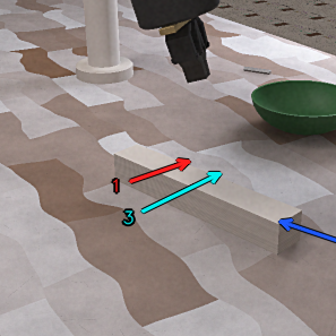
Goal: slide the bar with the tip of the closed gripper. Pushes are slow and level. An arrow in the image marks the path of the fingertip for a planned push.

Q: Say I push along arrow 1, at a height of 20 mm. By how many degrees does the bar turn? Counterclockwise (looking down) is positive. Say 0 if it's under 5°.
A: -31
